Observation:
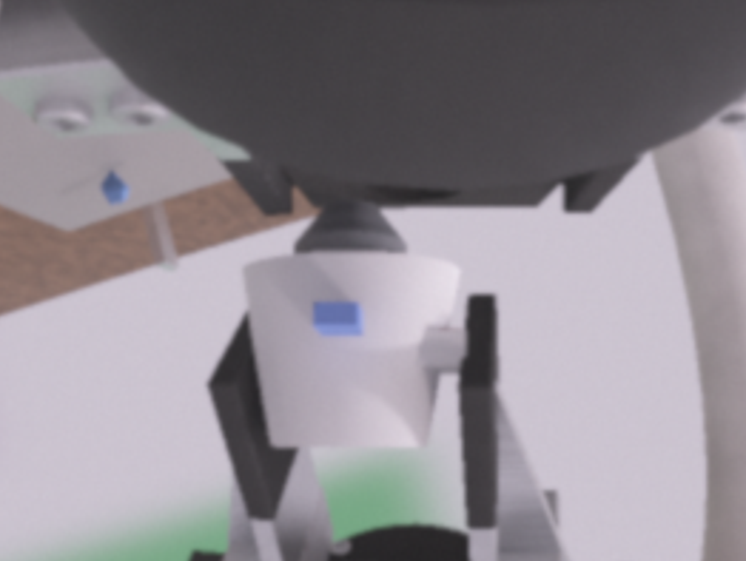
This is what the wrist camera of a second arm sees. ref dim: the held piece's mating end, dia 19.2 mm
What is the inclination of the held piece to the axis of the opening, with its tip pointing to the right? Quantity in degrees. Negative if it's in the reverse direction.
0
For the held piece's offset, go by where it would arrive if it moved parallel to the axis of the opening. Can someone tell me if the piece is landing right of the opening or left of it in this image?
It's landing left of it.
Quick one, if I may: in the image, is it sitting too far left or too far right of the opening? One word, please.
left
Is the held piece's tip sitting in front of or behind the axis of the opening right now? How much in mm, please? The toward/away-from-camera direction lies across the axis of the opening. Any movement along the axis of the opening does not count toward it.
Unclear from this view: probably between 6.0 mm in front and 5.0 mm behind. I'd look again from closer, or from another side.
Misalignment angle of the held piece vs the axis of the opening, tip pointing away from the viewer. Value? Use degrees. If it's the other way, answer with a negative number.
+8
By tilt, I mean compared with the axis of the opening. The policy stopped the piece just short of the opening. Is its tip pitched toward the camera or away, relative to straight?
Its tip is pitched away from the camera.
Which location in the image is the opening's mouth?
x=396, y=191
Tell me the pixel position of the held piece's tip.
x=350, y=208
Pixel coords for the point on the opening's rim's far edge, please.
x=394, y=202
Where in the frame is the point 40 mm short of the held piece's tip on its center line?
x=349, y=445
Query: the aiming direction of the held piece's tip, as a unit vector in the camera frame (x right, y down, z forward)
[-0.01, -0.98, 0.18]
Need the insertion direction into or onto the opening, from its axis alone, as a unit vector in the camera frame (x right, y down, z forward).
[-0.01, -1.00, 0.04]
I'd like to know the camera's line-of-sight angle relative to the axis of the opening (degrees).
79°
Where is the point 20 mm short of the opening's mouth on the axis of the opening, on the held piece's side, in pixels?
x=396, y=311
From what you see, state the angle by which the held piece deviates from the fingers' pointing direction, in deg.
42°
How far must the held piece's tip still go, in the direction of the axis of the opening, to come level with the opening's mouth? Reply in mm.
2.3 mm
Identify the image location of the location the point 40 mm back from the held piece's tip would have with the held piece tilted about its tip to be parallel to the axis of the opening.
x=352, y=443
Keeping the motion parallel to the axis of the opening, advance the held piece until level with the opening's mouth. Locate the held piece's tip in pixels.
x=351, y=195
